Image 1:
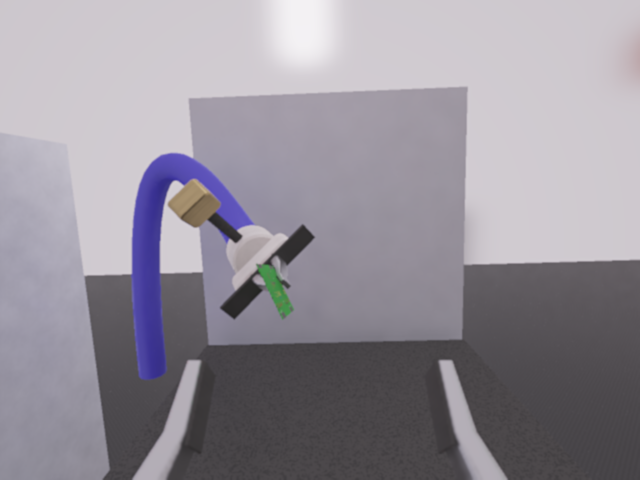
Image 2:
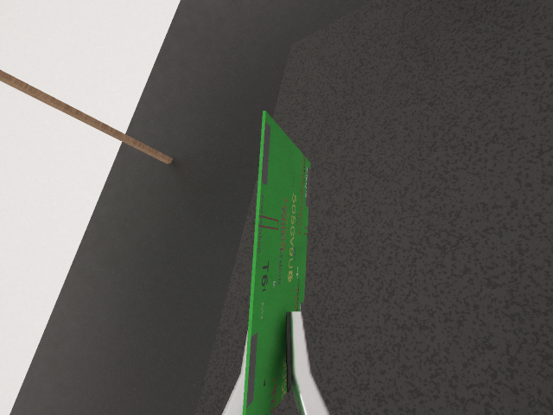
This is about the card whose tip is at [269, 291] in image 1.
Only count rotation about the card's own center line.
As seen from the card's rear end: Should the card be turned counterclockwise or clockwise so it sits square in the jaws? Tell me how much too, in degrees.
clockwise, 19 deg
